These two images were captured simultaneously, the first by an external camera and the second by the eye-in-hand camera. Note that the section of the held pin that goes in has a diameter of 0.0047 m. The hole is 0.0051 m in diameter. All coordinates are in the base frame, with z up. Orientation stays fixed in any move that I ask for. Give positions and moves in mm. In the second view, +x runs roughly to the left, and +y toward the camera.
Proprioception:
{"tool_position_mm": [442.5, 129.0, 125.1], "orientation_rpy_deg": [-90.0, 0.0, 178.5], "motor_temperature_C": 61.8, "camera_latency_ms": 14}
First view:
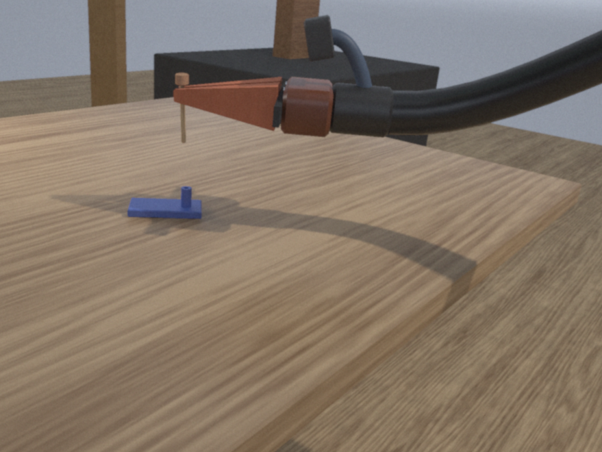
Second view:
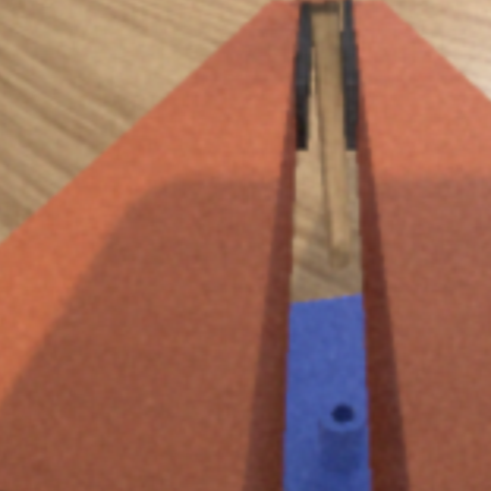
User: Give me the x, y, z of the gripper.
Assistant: [442.5, 129.0, 125.1]
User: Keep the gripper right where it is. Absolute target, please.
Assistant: [442.5, 129.0, 125.1]
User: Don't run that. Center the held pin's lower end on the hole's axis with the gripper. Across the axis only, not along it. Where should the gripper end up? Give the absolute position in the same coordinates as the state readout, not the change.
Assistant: [441.5, 132.6, 125.1]
